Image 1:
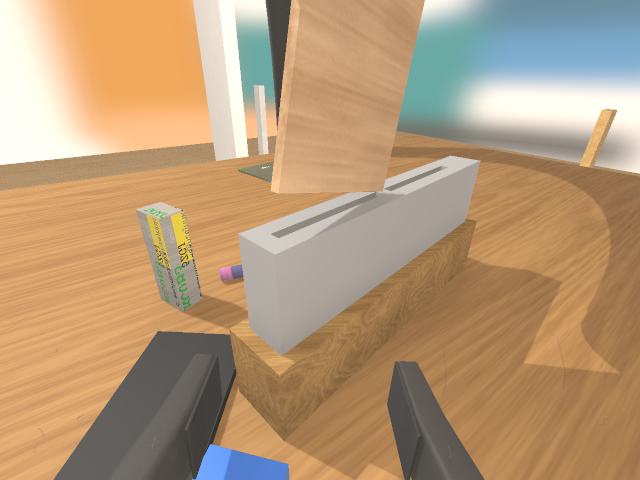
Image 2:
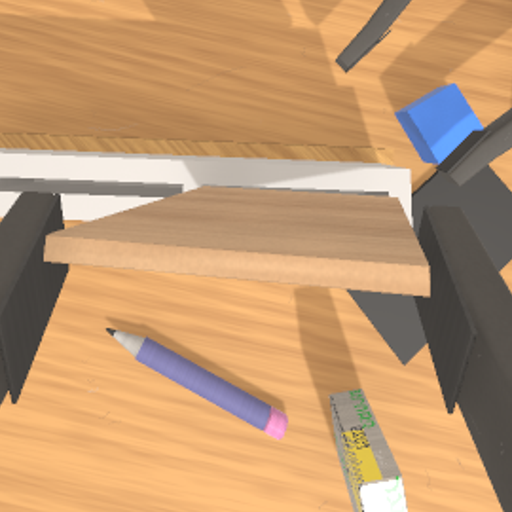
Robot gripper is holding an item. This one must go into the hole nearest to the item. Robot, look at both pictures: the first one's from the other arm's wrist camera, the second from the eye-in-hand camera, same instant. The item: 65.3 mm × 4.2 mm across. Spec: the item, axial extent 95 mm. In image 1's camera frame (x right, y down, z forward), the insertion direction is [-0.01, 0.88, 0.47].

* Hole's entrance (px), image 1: [335, 211]
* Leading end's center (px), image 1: [336, 191]
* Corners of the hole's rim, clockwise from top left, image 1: [270, 233], [376, 191], [384, 194], [278, 238]
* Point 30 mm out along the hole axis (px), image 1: [338, 137]
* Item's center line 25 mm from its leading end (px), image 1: [347, 127]
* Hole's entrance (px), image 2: [295, 195]
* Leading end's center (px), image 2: [297, 197]
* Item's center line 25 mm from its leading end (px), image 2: [286, 207]
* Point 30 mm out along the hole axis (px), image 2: [304, 206]
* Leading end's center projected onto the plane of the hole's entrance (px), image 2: [295, 195]
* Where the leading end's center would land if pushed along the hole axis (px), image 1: [335, 211]

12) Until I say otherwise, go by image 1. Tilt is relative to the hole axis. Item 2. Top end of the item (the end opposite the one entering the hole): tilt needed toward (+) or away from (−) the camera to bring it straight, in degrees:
10°

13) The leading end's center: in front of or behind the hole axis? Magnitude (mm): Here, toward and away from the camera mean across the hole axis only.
0.1 mm in front

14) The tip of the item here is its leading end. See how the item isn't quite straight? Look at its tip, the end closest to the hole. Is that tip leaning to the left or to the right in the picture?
Left
